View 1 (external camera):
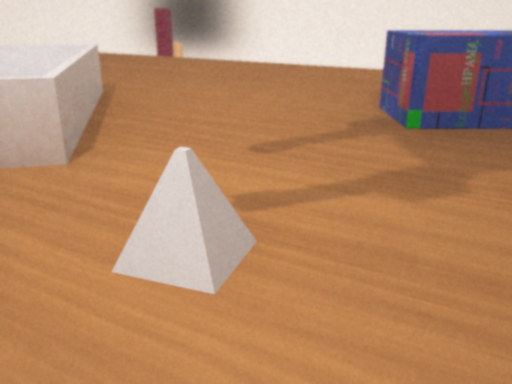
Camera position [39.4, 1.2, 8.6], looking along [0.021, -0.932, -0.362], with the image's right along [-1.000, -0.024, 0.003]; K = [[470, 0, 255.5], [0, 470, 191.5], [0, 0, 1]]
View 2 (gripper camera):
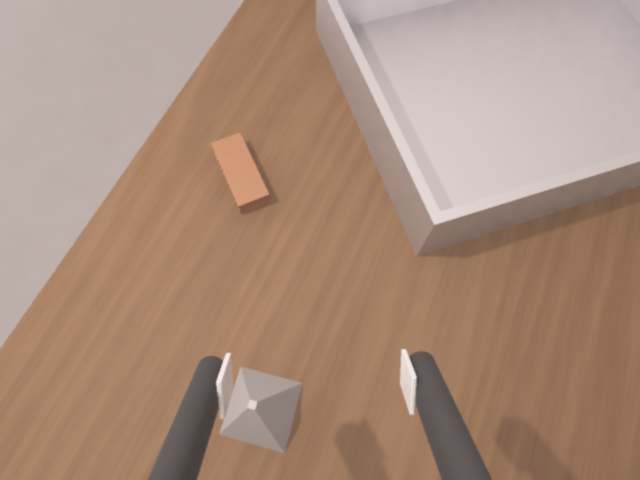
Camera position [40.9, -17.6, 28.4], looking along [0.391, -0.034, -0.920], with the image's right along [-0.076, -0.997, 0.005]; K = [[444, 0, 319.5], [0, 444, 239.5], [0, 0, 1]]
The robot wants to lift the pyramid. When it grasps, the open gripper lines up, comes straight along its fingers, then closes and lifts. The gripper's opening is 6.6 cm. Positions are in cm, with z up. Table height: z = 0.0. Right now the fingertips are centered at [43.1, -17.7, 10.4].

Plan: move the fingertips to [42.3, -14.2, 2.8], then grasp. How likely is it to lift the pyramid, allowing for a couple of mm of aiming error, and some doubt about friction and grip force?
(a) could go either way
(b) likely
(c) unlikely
a

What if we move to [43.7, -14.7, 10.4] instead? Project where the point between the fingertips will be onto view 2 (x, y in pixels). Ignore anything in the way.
[239, 357]

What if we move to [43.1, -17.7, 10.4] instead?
[316, 367]

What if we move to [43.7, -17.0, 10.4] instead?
[296, 353]

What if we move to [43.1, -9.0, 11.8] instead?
[73, 382]
